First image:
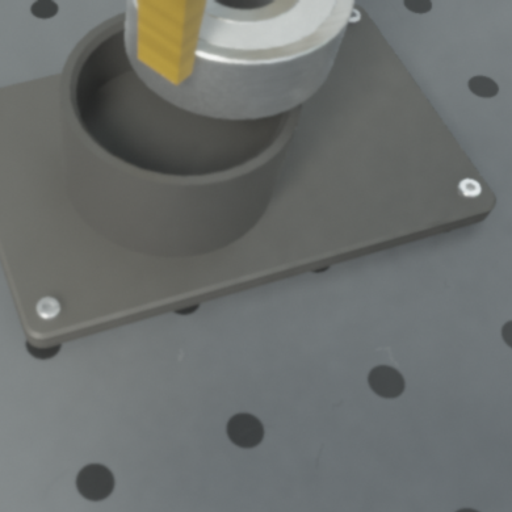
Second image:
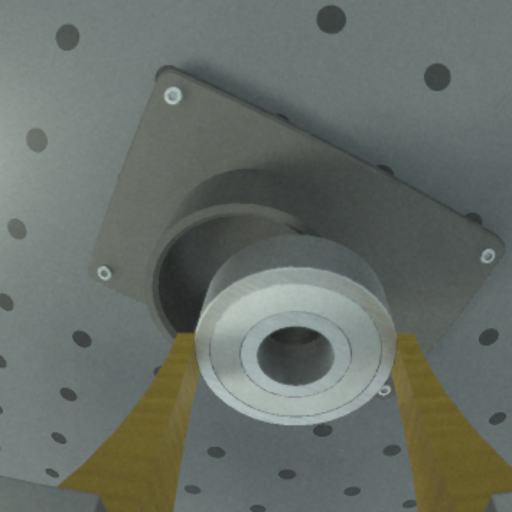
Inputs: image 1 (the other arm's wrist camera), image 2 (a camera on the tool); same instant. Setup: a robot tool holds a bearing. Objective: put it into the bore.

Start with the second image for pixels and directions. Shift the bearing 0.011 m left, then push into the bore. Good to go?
Yes. It's already straight, so go ahead.
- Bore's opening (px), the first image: [180, 88]
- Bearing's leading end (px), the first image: [228, 40]
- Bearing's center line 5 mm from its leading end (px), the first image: [233, 18]
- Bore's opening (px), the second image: [243, 299]
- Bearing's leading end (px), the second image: [295, 317]
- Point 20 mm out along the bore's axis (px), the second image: [234, 358]
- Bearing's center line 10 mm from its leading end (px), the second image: [295, 347]
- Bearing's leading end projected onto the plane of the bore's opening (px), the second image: [295, 305]
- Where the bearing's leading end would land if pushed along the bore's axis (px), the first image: [224, 60]
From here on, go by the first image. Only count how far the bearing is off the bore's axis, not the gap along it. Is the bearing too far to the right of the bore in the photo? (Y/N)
Y
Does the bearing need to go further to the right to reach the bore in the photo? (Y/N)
N
